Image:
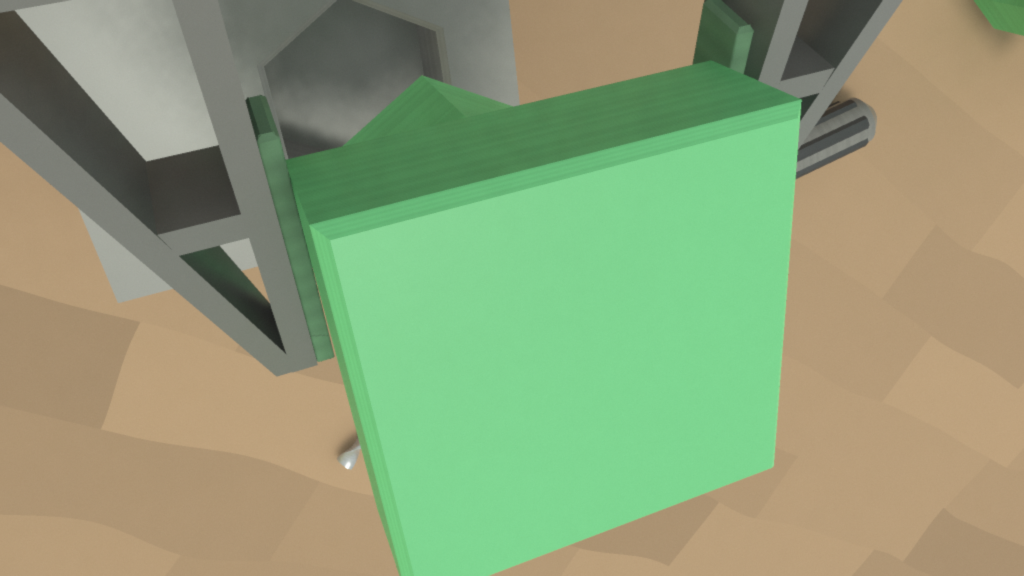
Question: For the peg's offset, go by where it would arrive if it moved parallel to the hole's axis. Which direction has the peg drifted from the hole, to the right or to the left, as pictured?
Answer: It has drifted to the right.
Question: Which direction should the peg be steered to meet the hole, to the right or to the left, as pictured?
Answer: It should be steered to the left.
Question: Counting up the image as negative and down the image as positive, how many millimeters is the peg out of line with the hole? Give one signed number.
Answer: +2.8 mm
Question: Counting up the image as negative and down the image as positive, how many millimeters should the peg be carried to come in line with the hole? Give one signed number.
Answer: -2.8 mm
